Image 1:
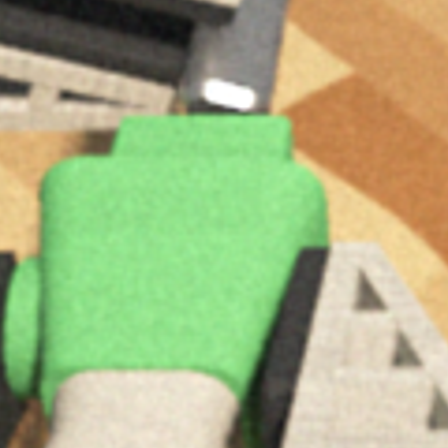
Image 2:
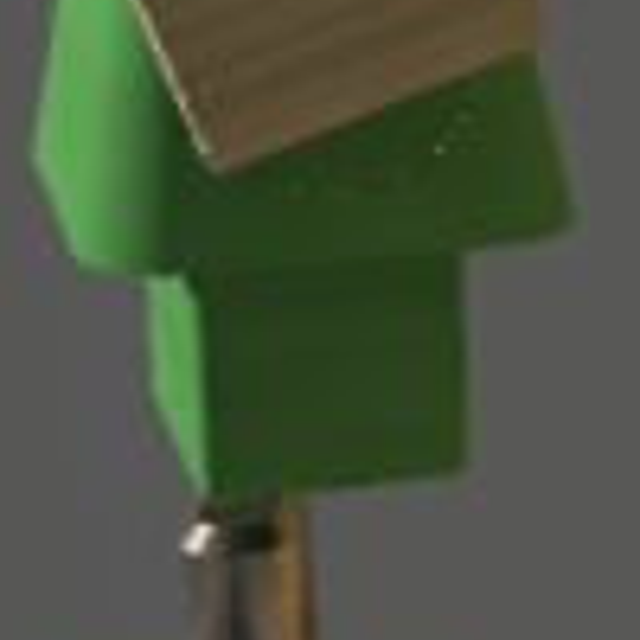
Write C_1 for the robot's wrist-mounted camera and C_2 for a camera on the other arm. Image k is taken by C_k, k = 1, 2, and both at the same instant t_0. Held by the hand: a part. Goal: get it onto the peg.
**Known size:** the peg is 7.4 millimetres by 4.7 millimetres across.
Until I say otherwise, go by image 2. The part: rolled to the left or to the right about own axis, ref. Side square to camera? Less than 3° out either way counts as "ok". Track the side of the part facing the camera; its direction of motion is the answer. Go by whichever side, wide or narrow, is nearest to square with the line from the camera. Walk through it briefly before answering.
Across its leading end, its midline runs from [176, 447] to [435, 418]
Square to the camera, that would run from [174, 439] to [438, 426]
So it's rolled about 10° to the right
So: Right
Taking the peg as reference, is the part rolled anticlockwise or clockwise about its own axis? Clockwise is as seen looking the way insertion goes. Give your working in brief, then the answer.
Across its leading end, its midline runs from [176, 447] to [435, 418]
Matched to the peg, that would run from [177, 431] to [437, 433]
So it's rolled about 19° anticlockwise
So: Anticlockwise
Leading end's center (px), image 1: [211, 166]
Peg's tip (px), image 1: [222, 117]
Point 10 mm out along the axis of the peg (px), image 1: [206, 199]
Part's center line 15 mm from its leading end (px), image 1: [180, 301]
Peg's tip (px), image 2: [242, 500]
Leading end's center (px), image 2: [307, 432]
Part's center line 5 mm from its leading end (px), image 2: [302, 312]
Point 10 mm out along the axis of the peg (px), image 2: [226, 259]
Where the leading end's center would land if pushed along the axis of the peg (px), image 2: [311, 498]
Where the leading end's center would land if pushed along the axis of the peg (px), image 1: [215, 144]
